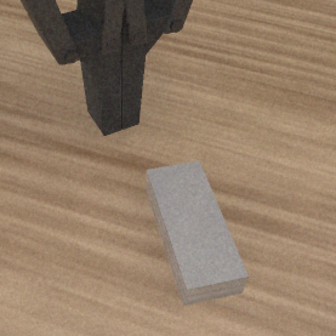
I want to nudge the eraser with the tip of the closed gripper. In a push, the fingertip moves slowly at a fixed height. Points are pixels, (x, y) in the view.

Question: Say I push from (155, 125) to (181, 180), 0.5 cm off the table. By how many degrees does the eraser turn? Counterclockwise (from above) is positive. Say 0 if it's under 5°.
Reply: 0
